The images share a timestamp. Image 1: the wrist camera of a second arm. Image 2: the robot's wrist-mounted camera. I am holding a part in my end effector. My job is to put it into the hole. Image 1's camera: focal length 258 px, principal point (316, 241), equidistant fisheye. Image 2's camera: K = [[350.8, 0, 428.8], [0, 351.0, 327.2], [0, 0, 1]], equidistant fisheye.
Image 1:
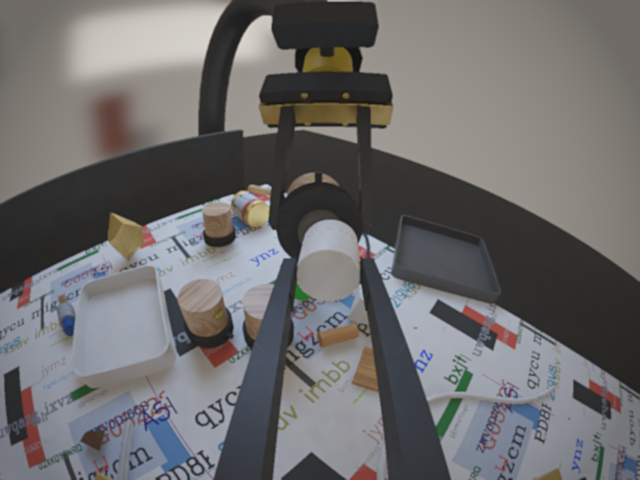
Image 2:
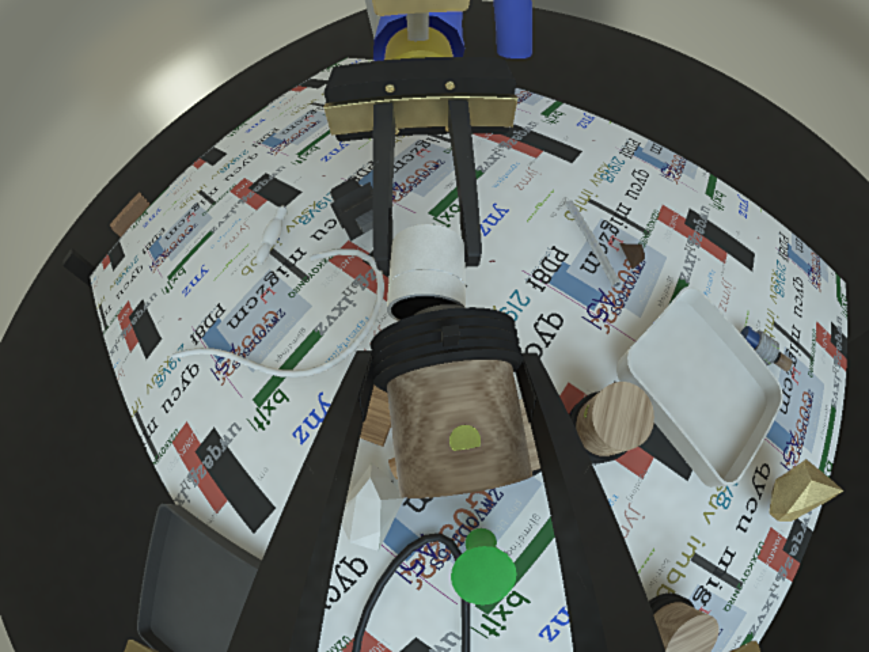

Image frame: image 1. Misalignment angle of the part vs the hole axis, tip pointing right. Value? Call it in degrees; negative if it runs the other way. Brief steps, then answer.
Tip at (321, 237)
50 mm back along its center line: (315, 204)
If it were straight, that would be at (325, 204)
The difference has a component of 10.5 px left
At about 1.36 px/mm, that's 10.5 / 1.36 = 7.7 mm
Its rear end leans asin(7.7 / 50) = 9° that way, so its tip points right
Answer: 9
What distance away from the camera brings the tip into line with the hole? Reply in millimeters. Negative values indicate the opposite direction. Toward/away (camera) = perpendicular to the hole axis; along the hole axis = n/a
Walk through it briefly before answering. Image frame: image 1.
Image 1: tip at (321, 237), hole at (330, 244)
Image 2: tip at (440, 318), hole at (426, 312)
Let g be the gap along the axis, d the offset away from image 1's camera, and s the offset to the right in image 1
s ≈ -5.3 mm
In image 1 it looks 3.6 mm out along the axis: 0.51 g - 0.86 d - 0.03 s = 3.6
In image 2 it looks 2.1 mm out along the axis: 0.91 g + 0.41 d + 0.05 s = 2.1
Solving: g = 3.5 mm, d = -1.9 mm
Answer: 1.9
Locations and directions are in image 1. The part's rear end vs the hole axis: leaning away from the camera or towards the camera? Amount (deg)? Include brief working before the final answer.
Tip at (321, 237)
50 mm back along its center line: (315, 204)
If it were straight, that would be at (325, 204)
The difference has a component of 0.9 px away from the camera
At about 1.26 px/mm, that's 0.9 / 1.26 = 0.7 mm
Its rear end leans asin(0.7 / 50) = 1° that way, so its tip points towards the camera
Answer: 1° away
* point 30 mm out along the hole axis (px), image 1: (332, 221)
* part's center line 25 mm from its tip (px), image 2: (450, 384)
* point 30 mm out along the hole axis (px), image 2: (424, 391)
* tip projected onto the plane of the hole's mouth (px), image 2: (440, 309)
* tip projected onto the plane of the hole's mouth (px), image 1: (321, 240)
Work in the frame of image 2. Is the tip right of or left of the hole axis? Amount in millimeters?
5.1 mm right
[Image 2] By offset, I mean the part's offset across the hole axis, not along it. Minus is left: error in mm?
5.1 mm
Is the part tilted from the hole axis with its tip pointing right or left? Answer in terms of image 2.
left
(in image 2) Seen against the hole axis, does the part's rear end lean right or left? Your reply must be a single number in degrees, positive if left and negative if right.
-9
